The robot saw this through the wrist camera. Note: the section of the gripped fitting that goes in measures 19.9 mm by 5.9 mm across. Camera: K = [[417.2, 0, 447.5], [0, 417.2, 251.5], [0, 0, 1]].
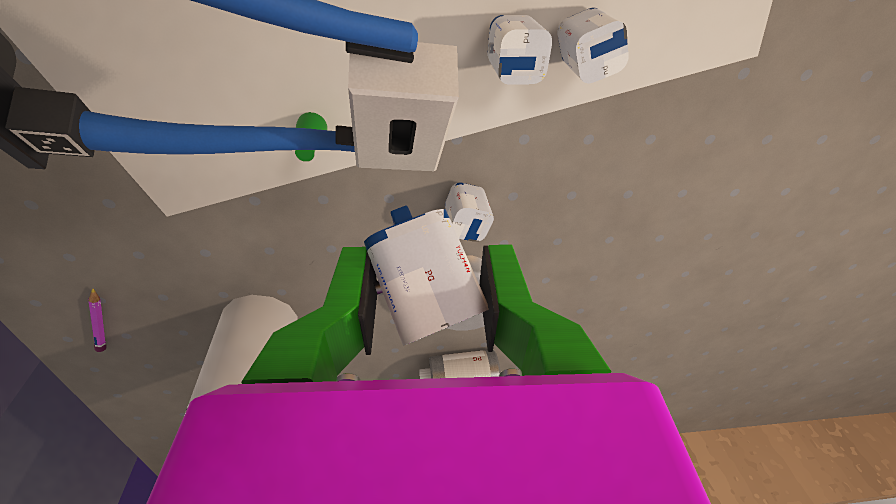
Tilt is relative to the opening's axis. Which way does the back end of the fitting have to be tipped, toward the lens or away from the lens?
Toward the lens
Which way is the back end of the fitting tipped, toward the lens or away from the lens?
Away from the lens
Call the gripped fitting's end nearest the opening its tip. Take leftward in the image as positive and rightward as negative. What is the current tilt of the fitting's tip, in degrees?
22°
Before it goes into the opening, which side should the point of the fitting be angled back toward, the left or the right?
It should be angled back toward the right.
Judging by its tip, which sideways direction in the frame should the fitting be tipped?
Right
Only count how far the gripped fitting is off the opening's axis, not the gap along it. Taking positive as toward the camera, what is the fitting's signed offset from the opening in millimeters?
-7.4 mm
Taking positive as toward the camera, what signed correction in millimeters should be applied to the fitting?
+7.4 mm
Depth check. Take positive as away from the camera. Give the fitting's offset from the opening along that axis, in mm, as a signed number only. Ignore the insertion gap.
+7.4
